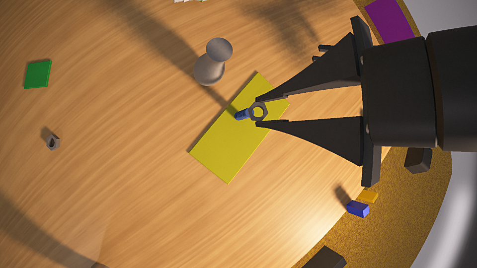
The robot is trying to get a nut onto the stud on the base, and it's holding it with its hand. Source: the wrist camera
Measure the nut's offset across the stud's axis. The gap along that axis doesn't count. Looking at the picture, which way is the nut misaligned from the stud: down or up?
Down
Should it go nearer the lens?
Yes
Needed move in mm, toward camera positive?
2.5 mm
